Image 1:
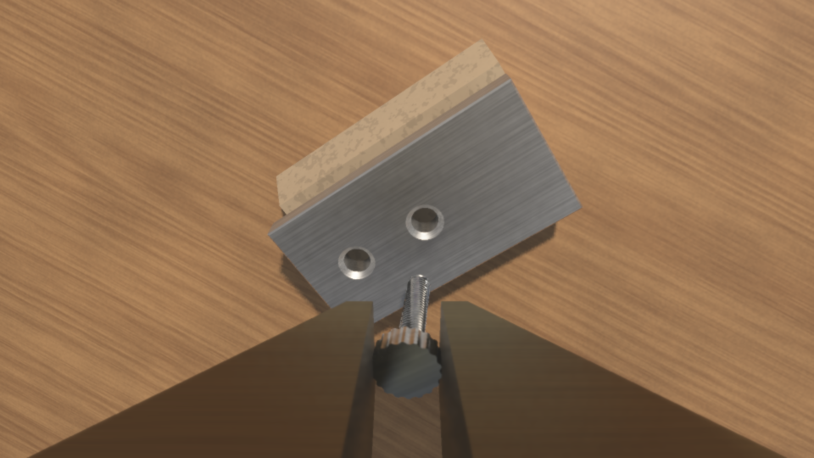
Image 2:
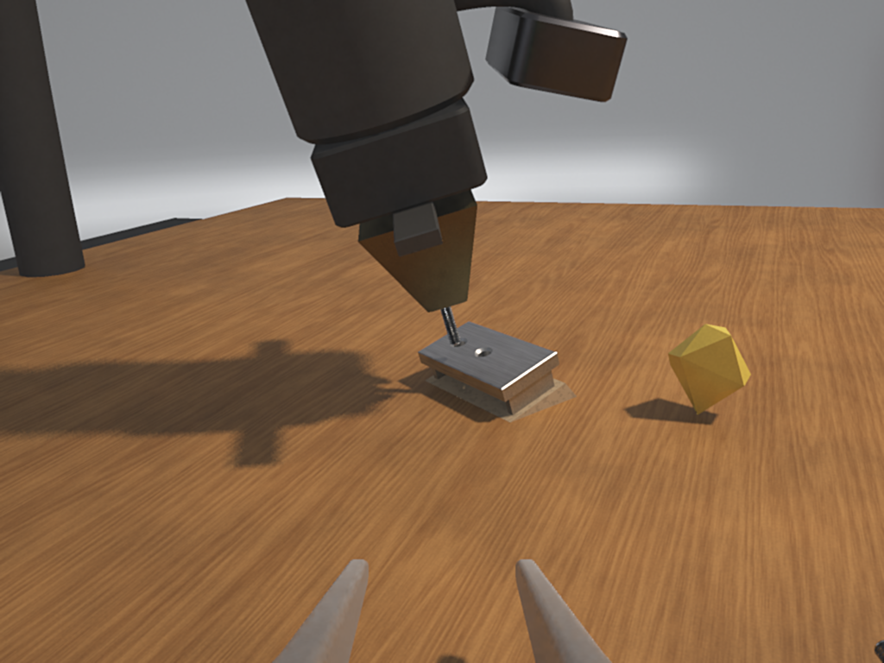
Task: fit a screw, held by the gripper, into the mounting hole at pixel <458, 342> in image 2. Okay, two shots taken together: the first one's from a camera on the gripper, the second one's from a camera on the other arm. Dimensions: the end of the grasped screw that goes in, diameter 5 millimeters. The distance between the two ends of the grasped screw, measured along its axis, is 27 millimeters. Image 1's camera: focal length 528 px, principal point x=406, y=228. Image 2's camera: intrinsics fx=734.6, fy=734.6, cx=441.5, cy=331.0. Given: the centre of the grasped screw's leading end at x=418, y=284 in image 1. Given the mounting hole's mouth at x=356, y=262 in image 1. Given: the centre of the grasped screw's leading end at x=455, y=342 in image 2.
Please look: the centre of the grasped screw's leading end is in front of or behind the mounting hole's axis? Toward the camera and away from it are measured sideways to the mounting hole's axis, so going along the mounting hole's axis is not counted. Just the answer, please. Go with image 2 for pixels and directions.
in front

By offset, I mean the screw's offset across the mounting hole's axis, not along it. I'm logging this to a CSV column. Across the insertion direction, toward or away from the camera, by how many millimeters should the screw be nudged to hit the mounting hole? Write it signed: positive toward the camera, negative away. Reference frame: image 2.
-13.7

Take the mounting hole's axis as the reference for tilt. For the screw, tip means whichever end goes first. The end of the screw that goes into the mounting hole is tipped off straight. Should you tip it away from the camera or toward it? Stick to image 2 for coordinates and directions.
away
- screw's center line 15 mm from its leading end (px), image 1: x=412, y=326
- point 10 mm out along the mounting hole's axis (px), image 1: x=352, y=286
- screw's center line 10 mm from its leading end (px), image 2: x=449, y=322
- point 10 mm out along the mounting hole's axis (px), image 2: x=453, y=323
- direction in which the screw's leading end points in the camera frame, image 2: [0.27, 0.90, 0.36]
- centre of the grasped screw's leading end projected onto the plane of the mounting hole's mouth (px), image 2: x=459, y=356
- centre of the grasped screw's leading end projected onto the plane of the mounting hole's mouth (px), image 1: x=418, y=267

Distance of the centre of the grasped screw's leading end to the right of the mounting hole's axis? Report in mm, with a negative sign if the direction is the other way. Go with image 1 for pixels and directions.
13.8

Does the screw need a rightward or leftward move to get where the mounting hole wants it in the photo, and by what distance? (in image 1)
Leftward, 13.8 mm
